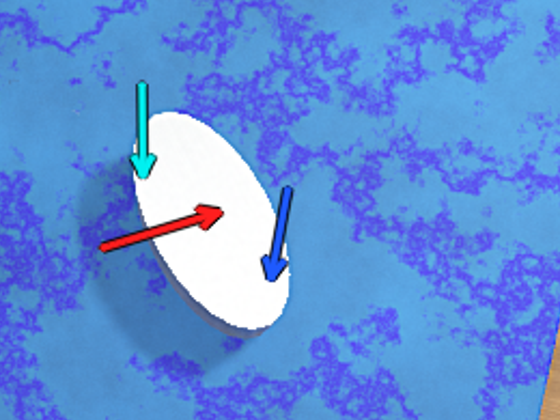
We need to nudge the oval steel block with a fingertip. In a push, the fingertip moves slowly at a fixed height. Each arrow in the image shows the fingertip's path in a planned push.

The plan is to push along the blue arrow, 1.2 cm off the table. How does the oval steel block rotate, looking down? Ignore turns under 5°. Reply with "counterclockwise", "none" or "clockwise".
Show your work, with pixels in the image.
The push goes from (287, 189) to (271, 277).
In the image, it goes mostly down.
The center of mass is at (209, 230). Projected to the push's height, it's at (208, 234).
The push's line passes right of the center of mass.
Pushing down, right of the center of mass, turns it clockwise.
Answer: clockwise
